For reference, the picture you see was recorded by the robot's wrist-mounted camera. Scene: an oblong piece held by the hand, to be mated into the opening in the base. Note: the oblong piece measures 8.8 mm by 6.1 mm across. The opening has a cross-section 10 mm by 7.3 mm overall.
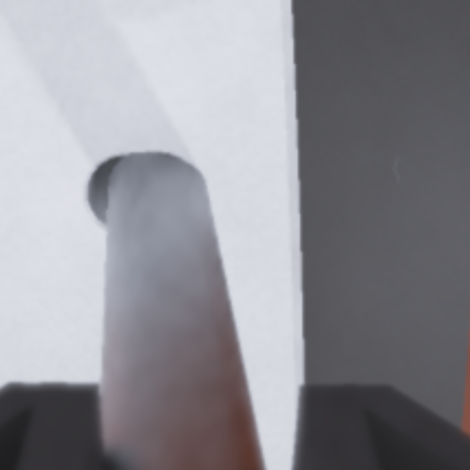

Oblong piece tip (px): (158, 188)
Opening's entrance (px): (142, 194)
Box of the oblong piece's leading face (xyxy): [109, 152, 207, 223]
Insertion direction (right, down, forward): [0.00, -0.38, 0.92]
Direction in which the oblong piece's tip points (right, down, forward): [-0.06, -0.37, 0.93]
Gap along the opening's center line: 0 mm
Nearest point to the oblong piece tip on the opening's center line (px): (142, 196)
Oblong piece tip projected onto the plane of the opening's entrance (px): (158, 186)
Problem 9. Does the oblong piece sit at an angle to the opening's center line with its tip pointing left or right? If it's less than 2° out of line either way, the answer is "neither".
Left
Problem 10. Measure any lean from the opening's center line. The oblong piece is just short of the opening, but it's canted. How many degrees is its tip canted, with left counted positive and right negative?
+4°
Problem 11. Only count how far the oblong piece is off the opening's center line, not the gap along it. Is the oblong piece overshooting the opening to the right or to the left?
right
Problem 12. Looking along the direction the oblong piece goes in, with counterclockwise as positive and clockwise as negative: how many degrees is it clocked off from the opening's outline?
-20°
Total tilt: 4°
